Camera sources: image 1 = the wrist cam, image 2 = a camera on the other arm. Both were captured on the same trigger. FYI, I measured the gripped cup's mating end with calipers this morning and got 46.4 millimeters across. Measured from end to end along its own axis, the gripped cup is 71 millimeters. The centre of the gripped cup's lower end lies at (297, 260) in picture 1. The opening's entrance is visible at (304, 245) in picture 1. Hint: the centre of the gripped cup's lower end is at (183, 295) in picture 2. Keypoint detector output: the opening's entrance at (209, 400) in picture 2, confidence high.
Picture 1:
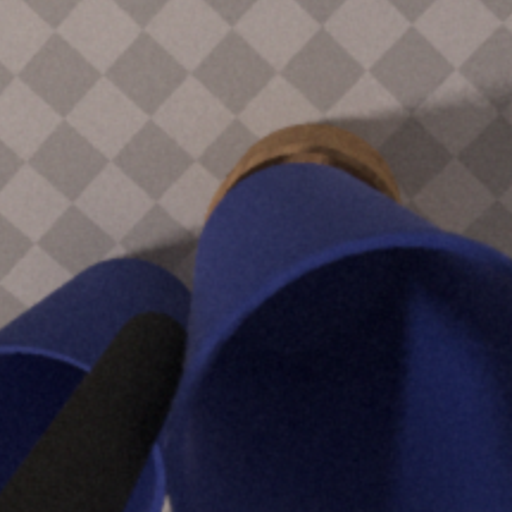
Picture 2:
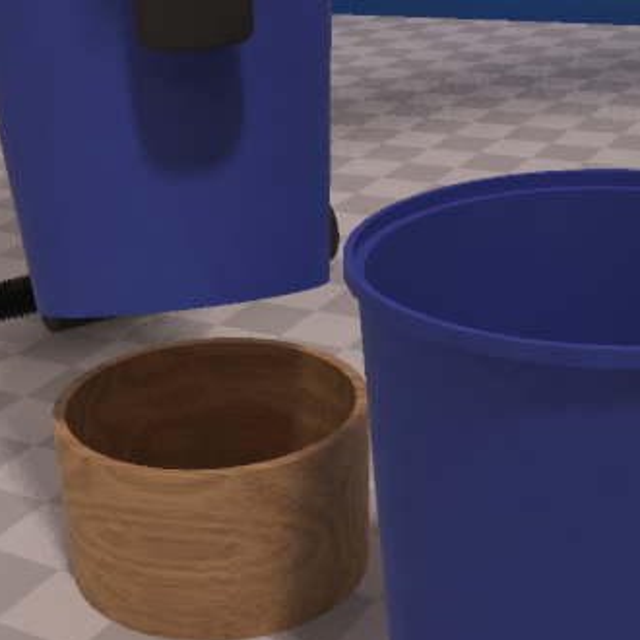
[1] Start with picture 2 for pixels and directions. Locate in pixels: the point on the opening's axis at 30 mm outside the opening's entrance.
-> (197, 223)
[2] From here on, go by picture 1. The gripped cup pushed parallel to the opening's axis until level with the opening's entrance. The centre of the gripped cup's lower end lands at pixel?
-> (304, 234)
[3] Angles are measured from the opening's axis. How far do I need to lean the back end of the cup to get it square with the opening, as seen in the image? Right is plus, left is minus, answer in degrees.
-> -15°
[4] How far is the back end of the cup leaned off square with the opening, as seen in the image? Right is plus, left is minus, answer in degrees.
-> 15°
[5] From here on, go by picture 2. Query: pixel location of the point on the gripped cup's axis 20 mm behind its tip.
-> (169, 164)
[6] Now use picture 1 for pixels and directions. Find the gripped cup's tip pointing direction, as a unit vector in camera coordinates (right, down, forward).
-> [-0.24, -0.22, 0.94]
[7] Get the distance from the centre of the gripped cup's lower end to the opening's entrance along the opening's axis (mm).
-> 19
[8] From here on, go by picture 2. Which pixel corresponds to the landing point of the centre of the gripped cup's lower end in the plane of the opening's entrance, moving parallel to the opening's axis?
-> (191, 402)
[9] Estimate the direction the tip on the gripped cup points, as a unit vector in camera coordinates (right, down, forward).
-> [0.11, 0.95, 0.29]
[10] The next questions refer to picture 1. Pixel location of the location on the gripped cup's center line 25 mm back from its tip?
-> (321, 305)
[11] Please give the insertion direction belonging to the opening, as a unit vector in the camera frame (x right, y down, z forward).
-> [0.03, -0.21, 0.98]
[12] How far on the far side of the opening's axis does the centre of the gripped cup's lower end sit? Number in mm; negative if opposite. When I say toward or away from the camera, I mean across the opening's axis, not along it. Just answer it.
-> -3
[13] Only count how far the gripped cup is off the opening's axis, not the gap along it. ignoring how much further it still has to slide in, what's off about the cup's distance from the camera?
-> it's too close
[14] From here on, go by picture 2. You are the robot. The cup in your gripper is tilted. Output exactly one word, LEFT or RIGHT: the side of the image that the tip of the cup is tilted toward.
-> RIGHT
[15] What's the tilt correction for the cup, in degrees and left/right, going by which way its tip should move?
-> 2° left
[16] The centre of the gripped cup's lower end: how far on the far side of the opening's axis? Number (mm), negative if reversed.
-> 0
